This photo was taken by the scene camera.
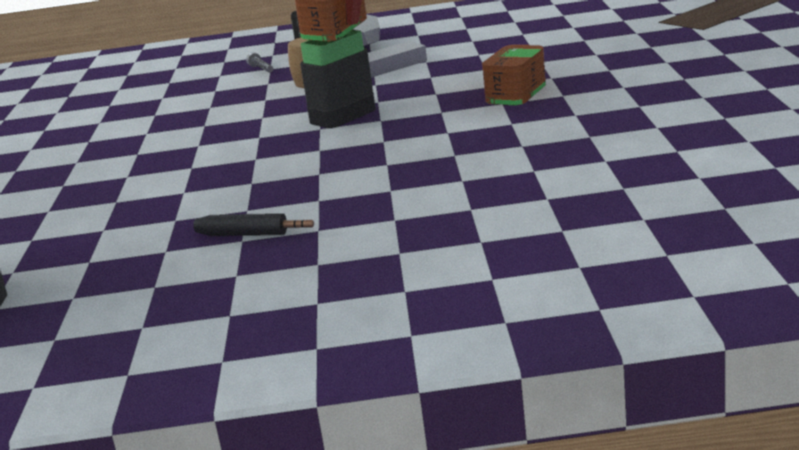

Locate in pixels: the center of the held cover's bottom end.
[334, 27]
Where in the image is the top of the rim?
[331, 37]
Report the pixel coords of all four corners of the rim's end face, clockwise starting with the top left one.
[298, 43], [341, 27], [363, 30], [319, 47]
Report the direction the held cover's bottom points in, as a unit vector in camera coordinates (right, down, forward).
[0.11, 0.86, 0.49]
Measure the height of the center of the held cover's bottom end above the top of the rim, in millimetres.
4.8 mm
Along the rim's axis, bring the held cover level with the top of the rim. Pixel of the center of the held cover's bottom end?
[335, 36]
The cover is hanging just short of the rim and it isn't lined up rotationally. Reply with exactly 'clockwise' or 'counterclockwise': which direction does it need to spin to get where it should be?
clockwise
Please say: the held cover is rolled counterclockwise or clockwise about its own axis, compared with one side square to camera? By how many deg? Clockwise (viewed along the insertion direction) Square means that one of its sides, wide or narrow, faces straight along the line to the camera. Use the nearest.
Clockwise, 33°
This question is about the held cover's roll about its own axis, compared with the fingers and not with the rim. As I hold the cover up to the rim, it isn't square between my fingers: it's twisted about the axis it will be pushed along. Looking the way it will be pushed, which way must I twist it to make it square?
Clockwise
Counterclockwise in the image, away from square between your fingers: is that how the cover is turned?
Yes
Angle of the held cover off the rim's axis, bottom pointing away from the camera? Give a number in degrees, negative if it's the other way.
+5
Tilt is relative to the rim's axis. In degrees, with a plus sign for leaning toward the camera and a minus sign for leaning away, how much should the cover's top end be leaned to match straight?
-5°
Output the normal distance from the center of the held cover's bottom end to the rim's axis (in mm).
2.7 mm
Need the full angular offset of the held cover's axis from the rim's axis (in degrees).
5°
